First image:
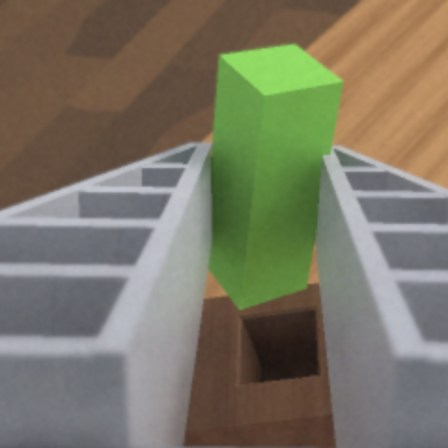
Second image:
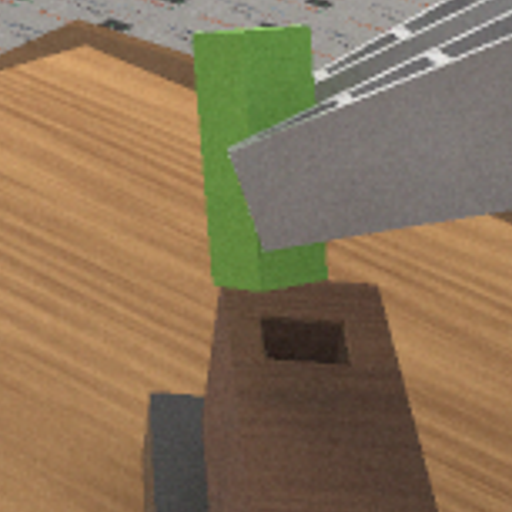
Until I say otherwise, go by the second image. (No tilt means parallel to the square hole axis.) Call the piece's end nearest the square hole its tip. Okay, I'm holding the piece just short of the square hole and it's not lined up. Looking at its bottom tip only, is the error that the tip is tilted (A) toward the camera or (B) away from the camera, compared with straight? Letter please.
A
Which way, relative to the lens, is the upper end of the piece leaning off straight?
Away from the lens
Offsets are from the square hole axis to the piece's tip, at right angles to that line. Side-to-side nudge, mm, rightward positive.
7.7 mm
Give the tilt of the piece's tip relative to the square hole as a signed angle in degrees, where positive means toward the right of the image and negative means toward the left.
+13°
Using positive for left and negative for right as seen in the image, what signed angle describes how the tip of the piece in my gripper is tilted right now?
-13°
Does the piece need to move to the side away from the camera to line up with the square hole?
Yes
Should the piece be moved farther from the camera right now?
Yes
